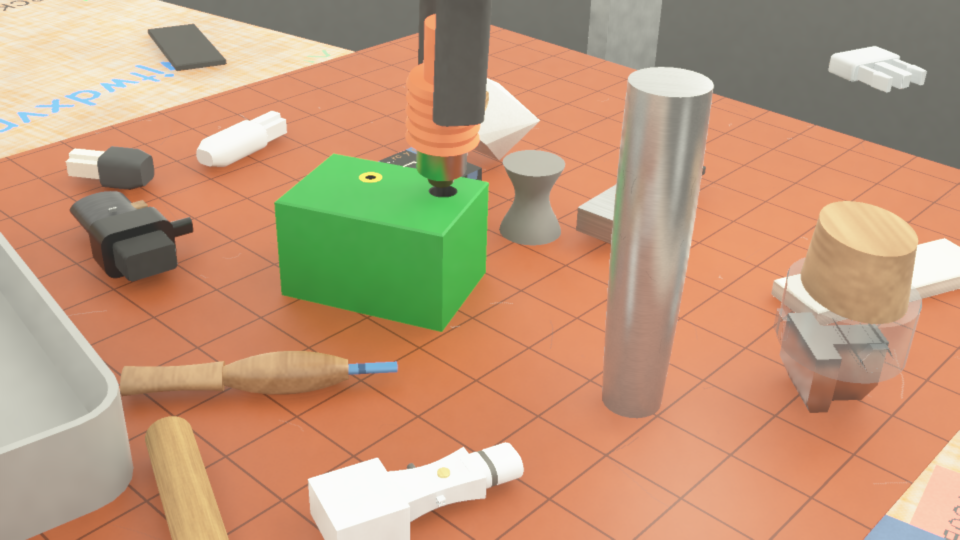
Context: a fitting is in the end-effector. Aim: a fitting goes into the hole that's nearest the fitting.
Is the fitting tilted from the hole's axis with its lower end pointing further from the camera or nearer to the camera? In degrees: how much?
Further, 7 deg
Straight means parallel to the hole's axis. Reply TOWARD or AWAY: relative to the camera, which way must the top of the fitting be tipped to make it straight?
AWAY
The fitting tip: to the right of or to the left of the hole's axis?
Left
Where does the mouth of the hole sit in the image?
(443, 191)
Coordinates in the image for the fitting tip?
(440, 180)
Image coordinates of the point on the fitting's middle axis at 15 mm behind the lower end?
(442, 143)
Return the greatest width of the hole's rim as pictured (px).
27 px
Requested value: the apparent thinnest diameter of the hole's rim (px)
12 px
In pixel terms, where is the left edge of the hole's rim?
(429, 191)
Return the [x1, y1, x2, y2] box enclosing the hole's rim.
[429, 185, 456, 197]
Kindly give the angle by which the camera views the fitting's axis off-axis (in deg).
57 deg
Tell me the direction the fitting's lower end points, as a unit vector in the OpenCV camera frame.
[-0.05, 0.79, 0.61]
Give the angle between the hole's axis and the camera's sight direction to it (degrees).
64 deg
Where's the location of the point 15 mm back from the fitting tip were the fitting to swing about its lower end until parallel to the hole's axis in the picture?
(441, 140)
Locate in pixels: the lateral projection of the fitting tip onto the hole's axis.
(443, 182)
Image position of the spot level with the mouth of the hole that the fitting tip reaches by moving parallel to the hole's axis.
(440, 189)
